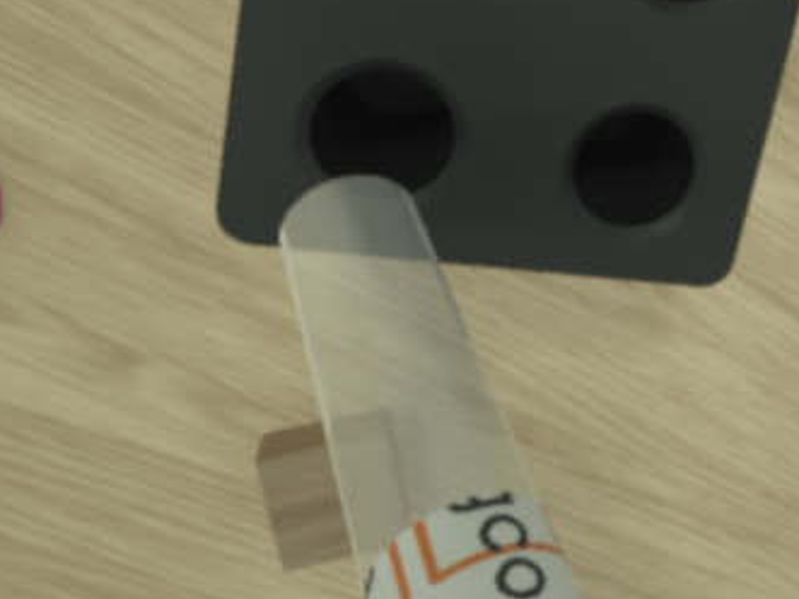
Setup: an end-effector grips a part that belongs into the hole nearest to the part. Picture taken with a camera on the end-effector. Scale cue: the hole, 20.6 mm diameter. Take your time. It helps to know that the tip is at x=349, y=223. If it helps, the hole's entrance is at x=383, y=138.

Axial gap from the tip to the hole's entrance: 14 mm
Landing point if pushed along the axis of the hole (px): x=359, y=186
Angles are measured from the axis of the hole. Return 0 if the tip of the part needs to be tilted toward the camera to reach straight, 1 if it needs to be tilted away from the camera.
1
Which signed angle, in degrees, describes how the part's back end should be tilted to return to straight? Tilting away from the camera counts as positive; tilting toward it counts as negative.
-11°
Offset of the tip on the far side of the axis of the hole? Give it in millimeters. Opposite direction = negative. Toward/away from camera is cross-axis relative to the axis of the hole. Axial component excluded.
+8
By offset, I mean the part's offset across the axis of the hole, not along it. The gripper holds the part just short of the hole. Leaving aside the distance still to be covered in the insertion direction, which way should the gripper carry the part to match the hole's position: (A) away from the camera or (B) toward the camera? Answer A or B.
B
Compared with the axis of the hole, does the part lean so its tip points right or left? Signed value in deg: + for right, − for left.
-19
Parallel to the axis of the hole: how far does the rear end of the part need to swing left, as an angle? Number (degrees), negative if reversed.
+19
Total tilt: 22°
